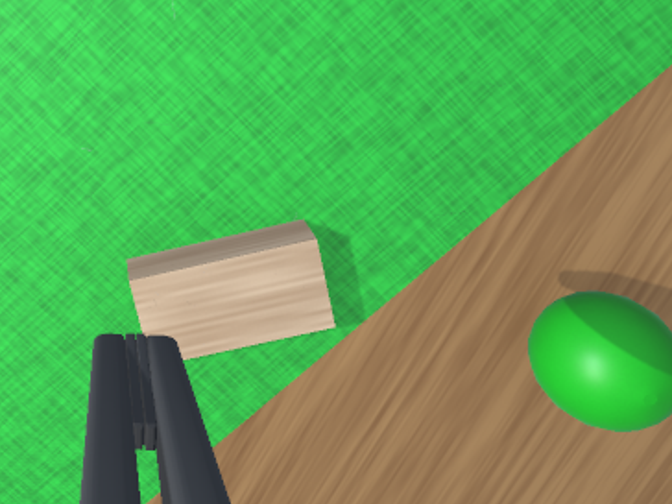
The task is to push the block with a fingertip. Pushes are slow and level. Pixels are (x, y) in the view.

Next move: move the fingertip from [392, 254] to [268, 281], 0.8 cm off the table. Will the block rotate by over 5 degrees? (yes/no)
no
